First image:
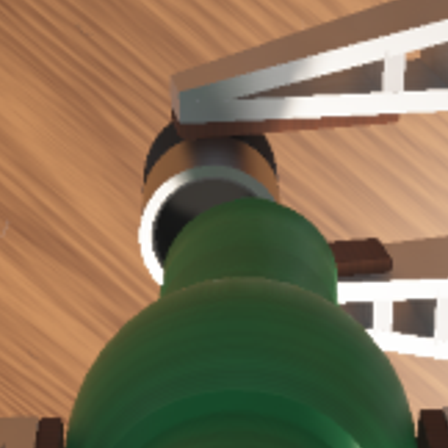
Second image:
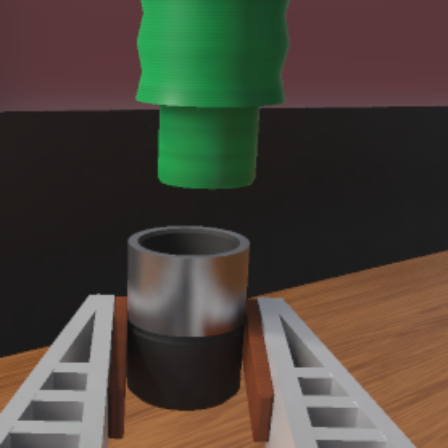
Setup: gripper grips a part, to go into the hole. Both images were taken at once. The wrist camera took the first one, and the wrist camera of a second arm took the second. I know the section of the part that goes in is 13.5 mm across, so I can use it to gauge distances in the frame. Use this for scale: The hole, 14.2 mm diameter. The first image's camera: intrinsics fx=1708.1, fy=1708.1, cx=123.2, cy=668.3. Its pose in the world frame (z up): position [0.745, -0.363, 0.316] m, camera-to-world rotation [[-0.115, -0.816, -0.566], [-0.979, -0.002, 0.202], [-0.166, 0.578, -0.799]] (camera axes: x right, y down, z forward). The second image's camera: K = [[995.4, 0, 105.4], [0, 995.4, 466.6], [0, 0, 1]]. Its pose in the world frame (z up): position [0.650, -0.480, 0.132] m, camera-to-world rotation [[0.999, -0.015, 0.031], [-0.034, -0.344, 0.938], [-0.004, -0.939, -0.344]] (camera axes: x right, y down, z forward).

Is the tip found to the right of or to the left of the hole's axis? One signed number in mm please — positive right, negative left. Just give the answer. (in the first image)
4.7
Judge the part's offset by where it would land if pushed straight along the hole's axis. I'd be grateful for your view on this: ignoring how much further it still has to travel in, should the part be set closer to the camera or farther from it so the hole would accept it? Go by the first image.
farther
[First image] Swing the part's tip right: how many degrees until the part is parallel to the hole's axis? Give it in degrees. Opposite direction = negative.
-2.7
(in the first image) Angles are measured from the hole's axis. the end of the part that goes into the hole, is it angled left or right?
right
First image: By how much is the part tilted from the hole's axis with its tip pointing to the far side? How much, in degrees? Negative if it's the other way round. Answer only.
0.4
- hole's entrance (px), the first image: [211, 236]
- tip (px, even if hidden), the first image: [251, 250]
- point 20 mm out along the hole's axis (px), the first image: [213, 300]
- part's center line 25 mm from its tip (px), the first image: [246, 336]
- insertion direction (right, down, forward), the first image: [0.03, -0.57, 0.82]
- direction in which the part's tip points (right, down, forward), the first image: [0.08, -0.57, 0.82]
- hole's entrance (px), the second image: [188, 241]
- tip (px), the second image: [206, 181]
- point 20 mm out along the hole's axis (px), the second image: [194, 98]
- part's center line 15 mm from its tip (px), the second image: [211, 65]
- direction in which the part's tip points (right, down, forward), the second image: [-0.01, 0.91, 0.42]
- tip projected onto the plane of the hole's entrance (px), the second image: [202, 250]
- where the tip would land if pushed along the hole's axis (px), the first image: [249, 221]
